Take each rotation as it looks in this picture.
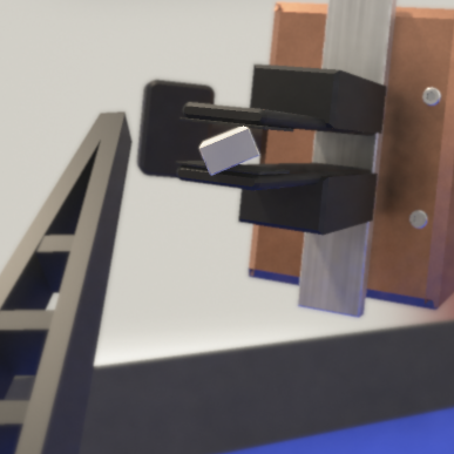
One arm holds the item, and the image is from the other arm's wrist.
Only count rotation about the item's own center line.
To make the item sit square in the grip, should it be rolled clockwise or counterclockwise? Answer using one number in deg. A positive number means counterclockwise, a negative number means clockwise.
-28
